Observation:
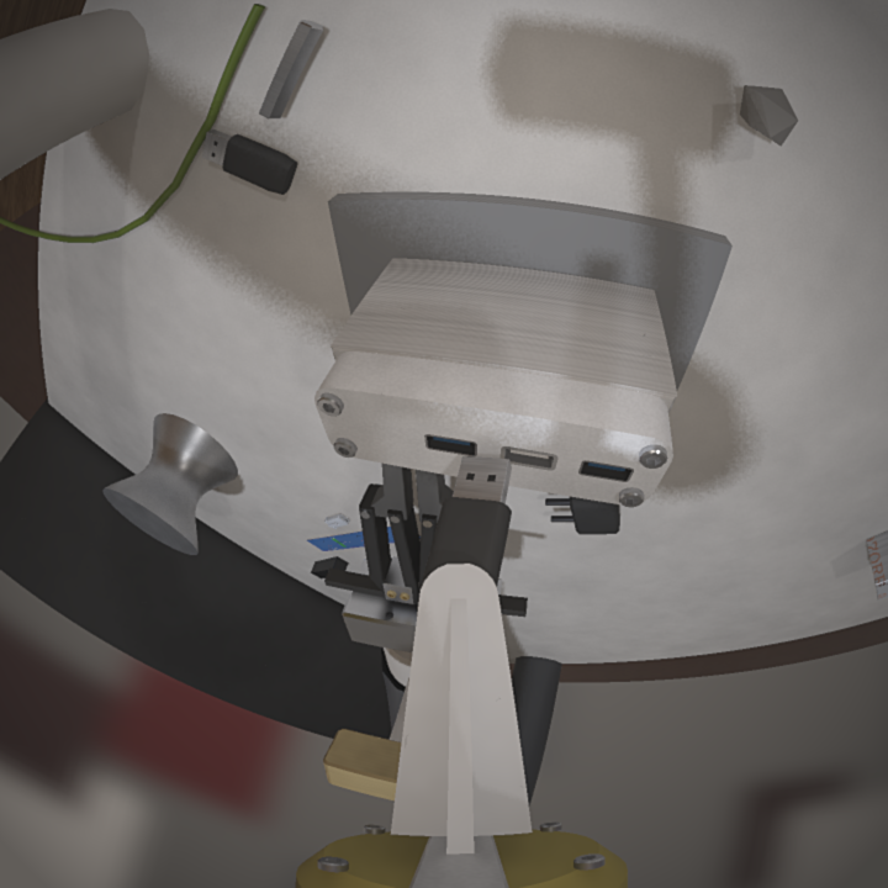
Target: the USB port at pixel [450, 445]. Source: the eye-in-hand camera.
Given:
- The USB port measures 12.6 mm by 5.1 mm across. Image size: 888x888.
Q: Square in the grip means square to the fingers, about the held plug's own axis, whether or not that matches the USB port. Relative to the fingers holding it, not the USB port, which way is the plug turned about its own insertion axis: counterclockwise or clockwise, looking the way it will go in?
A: Counterclockwise
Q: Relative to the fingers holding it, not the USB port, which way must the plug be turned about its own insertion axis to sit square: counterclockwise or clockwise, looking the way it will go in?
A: Clockwise
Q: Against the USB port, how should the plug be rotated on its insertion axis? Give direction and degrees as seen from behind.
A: Clockwise 12°
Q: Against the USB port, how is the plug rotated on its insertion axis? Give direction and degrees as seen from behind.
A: Anticlockwise 12°
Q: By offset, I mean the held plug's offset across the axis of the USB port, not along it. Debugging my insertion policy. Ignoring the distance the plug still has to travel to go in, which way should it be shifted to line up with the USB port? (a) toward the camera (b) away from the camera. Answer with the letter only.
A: b
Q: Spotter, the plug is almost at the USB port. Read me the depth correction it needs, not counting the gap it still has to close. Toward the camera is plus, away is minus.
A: -1.6 mm
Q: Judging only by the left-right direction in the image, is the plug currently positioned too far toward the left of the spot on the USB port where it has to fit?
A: No
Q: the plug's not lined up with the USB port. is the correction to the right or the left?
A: to the left
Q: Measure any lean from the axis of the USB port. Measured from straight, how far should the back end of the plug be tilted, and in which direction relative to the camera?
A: 8°, toward the camera
